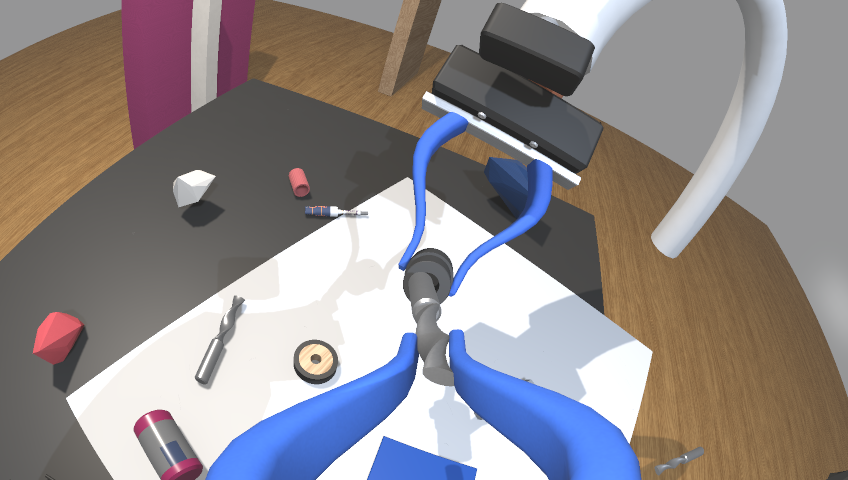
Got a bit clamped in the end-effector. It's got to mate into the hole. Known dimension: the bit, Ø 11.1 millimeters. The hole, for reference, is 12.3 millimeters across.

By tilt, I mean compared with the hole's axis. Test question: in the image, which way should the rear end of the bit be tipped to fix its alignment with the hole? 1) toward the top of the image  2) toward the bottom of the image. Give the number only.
1

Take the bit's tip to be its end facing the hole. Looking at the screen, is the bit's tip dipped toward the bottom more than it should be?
No
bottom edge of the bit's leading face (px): (420, 291)
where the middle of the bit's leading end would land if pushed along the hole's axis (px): (421, 277)
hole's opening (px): (426, 284)
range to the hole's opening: 19.5 cm

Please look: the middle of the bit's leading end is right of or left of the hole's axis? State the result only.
left

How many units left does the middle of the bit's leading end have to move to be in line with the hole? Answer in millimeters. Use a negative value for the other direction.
-2.4

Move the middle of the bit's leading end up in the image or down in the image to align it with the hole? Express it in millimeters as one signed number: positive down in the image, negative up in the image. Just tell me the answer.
3.6

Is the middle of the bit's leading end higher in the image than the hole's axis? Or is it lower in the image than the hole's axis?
higher

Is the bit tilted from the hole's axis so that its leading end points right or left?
left

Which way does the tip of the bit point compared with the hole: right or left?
Left
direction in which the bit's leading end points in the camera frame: [-0.08, -0.19, 0.98]
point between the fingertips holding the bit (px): (434, 342)
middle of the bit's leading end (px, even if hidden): (420, 282)
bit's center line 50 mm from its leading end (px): (430, 326)

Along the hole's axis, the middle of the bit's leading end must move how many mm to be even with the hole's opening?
Unclear when looking along the axis: about 0 to 19 mm. A side view would help.
